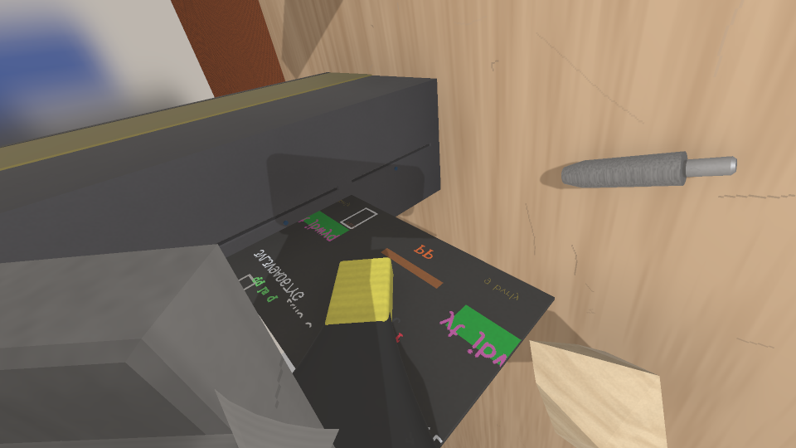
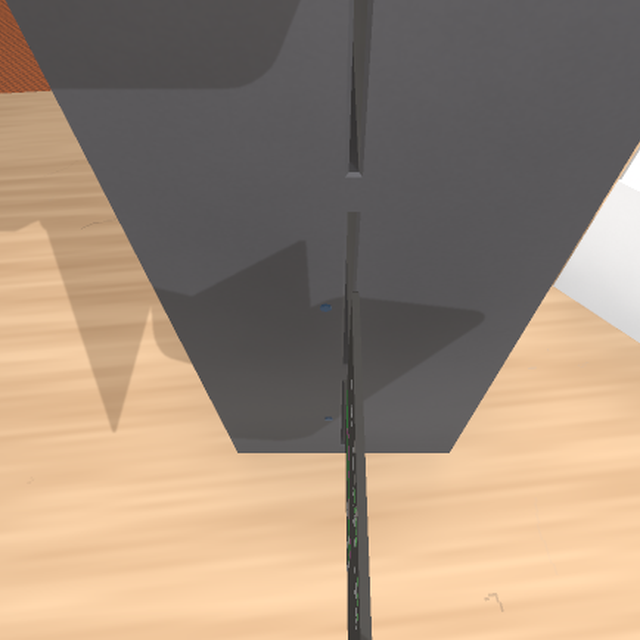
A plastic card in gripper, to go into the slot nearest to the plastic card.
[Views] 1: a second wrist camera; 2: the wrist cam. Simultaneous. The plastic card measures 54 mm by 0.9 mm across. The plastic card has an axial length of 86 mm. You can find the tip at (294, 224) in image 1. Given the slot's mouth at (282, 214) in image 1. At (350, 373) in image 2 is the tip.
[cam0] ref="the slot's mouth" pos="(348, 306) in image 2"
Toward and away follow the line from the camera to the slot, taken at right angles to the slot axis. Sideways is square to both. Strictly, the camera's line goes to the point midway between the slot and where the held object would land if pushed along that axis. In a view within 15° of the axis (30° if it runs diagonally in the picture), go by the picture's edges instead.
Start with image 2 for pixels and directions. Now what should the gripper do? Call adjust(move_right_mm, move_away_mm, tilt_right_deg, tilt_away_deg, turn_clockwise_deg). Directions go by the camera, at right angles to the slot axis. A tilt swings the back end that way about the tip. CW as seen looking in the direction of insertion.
adjust(-0.1, 0.0, 0, 0, 0)
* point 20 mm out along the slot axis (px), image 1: (306, 233)
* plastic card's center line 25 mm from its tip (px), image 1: (329, 251)
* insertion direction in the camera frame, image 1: [-0.68, -0.35, 0.65]
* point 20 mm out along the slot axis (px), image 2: (351, 441)
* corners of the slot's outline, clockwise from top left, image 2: (347, 218), (356, 218), (349, 364), (343, 364)
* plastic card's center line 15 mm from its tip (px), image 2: (352, 492)
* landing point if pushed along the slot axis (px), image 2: (349, 306)
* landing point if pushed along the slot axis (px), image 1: (282, 214)
